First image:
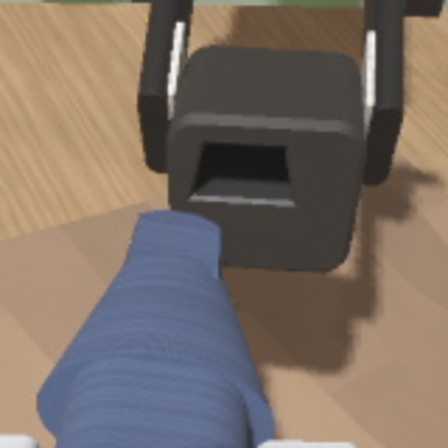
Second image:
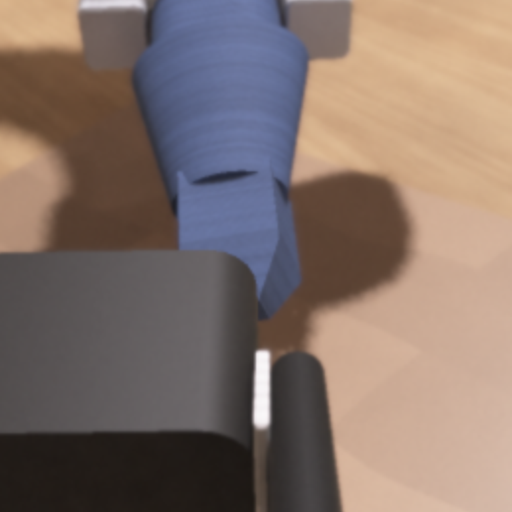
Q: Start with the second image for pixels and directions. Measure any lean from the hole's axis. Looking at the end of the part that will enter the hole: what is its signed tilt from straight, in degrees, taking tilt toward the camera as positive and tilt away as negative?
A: -5.3°
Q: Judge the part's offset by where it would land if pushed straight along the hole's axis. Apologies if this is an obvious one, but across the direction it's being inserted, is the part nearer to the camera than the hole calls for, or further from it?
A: further
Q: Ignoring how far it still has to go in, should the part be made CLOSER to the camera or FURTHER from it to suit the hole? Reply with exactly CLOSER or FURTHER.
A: CLOSER
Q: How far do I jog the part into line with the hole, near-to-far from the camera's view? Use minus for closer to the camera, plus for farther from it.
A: -4.6 mm
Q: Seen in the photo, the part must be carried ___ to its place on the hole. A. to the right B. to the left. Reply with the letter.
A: B
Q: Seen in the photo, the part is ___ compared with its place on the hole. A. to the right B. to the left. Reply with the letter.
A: A
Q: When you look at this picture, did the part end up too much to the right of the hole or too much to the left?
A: right
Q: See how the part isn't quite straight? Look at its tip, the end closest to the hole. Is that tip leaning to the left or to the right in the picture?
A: Right
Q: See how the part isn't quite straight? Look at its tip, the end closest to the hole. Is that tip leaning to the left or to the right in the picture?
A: Right
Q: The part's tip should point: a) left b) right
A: a
